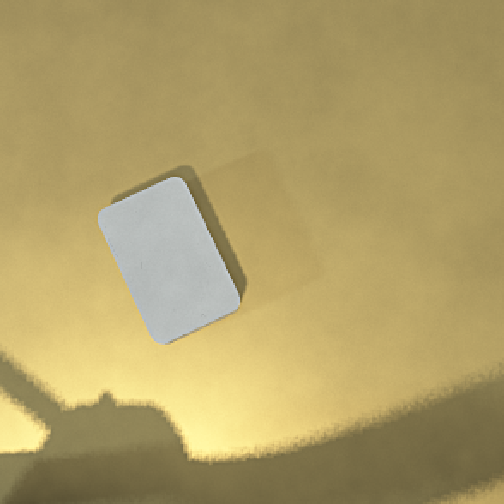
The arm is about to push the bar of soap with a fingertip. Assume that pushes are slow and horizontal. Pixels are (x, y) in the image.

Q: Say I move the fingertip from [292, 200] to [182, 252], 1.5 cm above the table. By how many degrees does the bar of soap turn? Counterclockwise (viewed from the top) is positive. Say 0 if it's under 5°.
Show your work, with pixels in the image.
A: In the image, it goes mostly left.
The center of mass is at [170, 262].
The push's line passes through the center of mass.
Pushing left, through the center of mass, slides it with almost no turn.
Answer: 0
